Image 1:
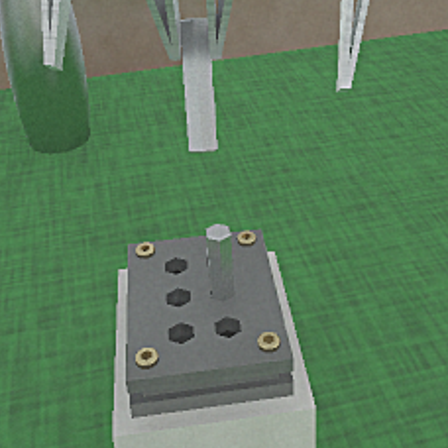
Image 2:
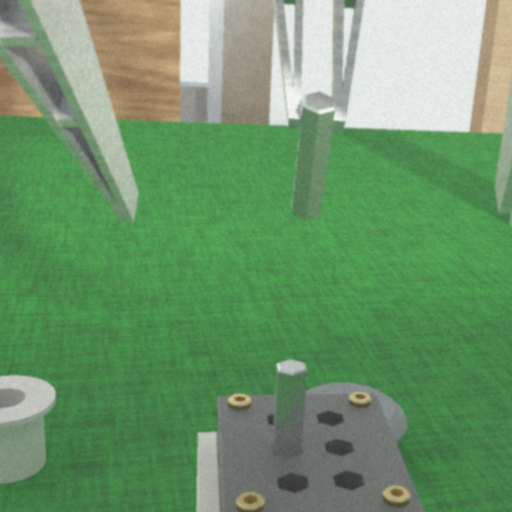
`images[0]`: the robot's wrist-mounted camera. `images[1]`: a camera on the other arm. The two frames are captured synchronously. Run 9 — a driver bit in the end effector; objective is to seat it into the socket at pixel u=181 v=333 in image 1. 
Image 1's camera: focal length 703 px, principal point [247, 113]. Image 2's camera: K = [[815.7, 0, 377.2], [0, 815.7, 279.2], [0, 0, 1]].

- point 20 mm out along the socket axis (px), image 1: [174, 275]
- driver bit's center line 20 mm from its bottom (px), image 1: [197, 66]
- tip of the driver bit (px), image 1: [203, 152]
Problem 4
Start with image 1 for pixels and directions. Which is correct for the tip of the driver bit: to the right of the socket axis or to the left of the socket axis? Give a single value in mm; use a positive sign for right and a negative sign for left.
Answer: 9.9
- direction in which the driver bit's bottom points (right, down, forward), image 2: [-0.15, 0.66, 0.74]
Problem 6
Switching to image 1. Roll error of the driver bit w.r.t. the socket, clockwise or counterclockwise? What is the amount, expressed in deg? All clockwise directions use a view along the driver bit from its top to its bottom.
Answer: 6° clockwise
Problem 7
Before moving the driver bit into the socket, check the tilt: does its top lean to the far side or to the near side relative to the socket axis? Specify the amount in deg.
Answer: 28° to the far side
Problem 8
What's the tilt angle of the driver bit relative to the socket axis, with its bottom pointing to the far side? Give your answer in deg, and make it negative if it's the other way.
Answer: -28
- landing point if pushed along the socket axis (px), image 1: [217, 325]
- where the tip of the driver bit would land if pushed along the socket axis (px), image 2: [292, 421]
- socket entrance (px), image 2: [330, 418]
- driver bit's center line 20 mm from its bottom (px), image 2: [314, 143]
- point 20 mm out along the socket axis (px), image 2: [336, 347]
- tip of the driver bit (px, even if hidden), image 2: [305, 211]
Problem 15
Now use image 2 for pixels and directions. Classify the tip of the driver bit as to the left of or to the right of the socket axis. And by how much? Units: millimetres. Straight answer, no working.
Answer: 9.6 mm left
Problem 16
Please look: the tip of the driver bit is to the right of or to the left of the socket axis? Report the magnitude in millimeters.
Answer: 9.6 mm left
